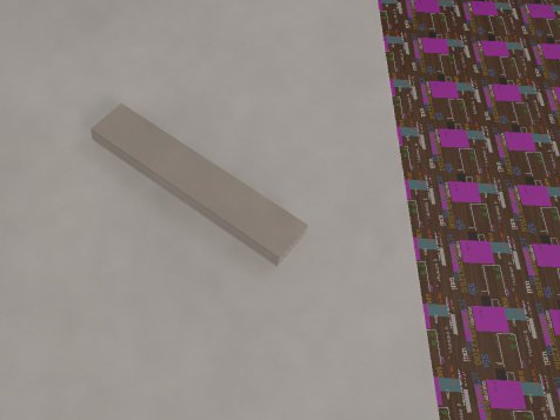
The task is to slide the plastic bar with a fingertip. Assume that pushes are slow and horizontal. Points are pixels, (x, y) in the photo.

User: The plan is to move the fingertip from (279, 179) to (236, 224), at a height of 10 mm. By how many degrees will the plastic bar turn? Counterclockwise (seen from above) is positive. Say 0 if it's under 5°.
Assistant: -23
